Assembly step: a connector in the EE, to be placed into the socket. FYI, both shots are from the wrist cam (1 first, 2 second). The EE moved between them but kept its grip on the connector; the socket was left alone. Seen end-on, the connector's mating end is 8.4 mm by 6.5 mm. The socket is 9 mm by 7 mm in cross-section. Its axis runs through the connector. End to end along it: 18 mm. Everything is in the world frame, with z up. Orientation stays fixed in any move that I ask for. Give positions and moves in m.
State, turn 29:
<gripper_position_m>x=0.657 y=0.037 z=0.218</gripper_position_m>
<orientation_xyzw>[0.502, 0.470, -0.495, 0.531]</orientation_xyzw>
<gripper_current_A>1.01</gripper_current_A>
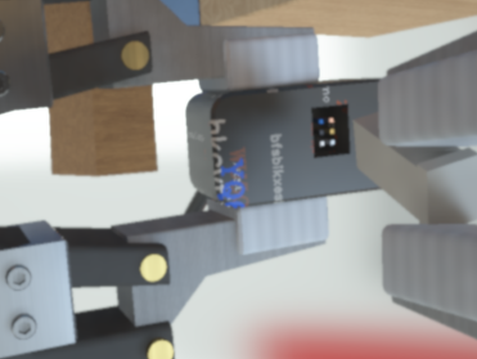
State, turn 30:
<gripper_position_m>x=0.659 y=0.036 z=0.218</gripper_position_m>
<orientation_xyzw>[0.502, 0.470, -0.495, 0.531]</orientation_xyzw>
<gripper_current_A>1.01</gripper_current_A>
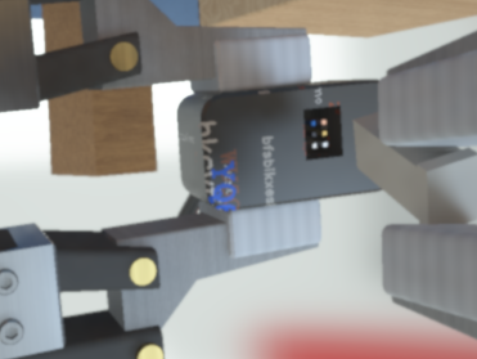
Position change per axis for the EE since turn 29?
x=0.002 y=-0.001 z=0.000
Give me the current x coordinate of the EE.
0.659
